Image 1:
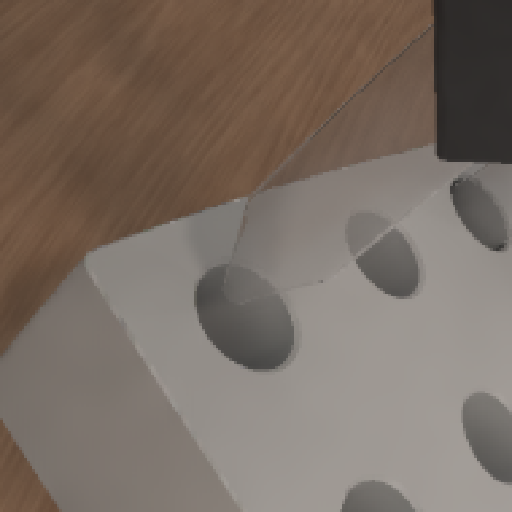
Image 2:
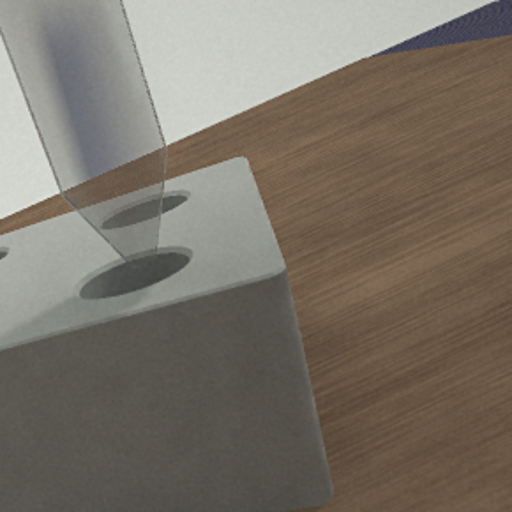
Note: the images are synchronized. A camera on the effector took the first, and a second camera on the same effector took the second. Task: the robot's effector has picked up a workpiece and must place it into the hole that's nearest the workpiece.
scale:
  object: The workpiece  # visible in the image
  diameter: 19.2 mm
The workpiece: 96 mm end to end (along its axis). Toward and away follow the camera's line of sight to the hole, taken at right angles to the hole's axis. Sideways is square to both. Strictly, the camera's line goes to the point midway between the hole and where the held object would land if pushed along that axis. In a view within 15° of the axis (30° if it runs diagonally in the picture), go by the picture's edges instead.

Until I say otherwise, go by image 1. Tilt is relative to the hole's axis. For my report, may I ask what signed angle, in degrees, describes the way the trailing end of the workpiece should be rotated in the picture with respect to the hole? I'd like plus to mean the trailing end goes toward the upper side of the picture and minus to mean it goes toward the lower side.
-4°

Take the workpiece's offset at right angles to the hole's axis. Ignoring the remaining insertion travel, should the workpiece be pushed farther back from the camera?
Yes.

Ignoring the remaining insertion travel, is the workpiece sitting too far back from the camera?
No.

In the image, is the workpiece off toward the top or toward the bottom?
Top

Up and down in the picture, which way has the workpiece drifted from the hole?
Up

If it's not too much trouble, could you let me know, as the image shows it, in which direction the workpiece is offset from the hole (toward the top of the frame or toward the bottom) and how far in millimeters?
Toward the top of the frame, 4.6 mm
